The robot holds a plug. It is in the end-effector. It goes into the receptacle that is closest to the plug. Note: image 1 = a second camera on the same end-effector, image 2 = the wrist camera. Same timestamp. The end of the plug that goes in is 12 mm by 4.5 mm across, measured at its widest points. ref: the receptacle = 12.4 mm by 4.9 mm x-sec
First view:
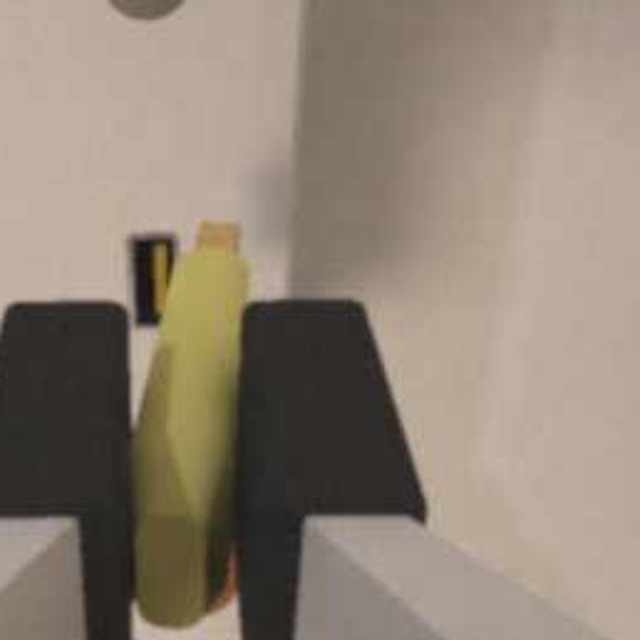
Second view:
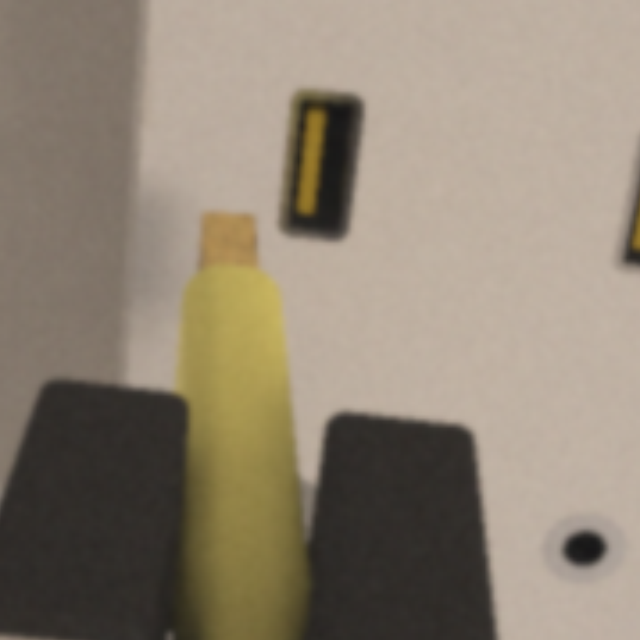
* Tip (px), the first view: [218, 272]
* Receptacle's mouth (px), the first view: [153, 283]
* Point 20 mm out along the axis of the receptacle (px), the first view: [152, 378]
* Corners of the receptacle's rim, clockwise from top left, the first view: [132, 238], [173, 237], [174, 325], [135, 326]
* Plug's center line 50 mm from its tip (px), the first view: [173, 552]
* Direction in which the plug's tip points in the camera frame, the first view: [0.11, -0.48, 0.87]
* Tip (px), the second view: [222, 272]
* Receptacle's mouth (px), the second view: [320, 166]
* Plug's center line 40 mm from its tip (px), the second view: [236, 586]
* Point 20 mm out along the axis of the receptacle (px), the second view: [315, 253]
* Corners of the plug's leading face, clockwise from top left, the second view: [201, 209], [255, 212], [242, 332], [191, 329]
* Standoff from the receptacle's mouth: 9.6 mm
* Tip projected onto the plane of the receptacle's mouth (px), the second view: [230, 230]
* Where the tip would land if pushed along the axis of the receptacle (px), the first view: [215, 231]
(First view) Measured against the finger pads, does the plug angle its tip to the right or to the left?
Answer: Right
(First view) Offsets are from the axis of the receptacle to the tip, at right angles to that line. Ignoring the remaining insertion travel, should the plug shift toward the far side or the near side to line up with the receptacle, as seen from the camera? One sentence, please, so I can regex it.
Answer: It should shift toward the far side.
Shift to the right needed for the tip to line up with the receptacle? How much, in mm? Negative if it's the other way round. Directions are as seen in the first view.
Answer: -7.6
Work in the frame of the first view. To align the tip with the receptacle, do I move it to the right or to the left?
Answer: Left
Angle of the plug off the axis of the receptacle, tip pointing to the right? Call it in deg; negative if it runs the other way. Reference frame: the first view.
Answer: +6
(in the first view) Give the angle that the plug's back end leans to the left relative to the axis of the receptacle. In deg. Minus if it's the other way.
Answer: +6
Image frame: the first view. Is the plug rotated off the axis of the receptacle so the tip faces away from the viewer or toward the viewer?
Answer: Away
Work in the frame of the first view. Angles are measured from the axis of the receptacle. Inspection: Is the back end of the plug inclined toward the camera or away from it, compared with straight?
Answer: The back end is inclined 7° toward the camera.
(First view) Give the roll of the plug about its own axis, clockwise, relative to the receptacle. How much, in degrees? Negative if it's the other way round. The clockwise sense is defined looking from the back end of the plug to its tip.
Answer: +1
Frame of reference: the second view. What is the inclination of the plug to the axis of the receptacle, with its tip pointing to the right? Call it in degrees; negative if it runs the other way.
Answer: -6
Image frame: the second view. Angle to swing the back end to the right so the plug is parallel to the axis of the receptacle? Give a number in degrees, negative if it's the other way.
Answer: -6
